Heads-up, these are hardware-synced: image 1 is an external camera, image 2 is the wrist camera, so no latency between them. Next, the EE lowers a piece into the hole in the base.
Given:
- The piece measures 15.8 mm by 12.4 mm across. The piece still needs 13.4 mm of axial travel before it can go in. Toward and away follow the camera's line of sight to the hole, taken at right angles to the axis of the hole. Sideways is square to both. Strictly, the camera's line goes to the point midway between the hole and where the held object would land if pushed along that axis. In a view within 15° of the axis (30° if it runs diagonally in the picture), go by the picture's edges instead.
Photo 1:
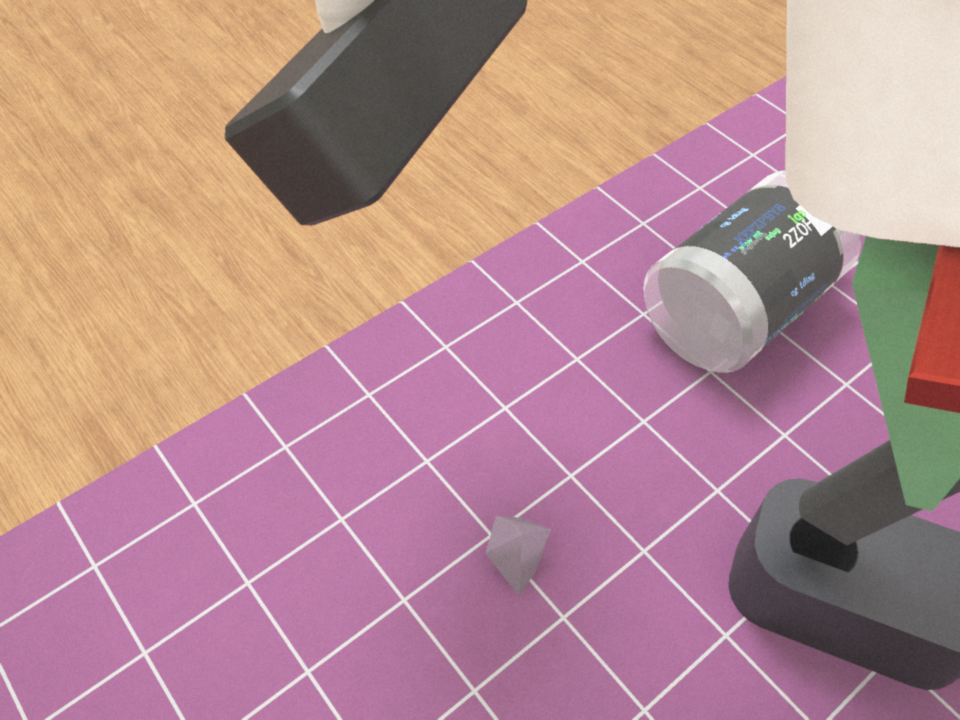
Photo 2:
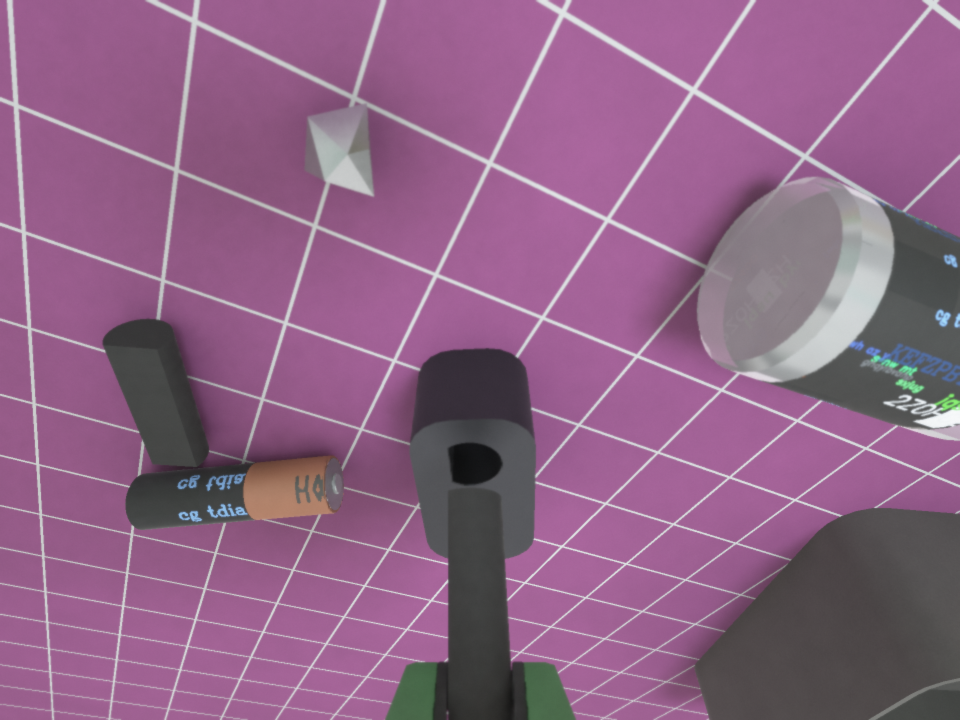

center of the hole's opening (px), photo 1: (824, 544)
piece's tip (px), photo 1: (827, 516)
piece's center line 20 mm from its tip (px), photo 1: (883, 486)
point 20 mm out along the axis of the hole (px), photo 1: (852, 508)
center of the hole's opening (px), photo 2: (469, 465)
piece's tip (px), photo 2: (468, 499)
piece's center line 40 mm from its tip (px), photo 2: (472, 699)
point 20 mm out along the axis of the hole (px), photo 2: (469, 532)
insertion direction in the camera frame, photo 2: [-0.01, -0.63, 0.78]
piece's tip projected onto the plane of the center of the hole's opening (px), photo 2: (468, 456)
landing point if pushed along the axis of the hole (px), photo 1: (810, 539)
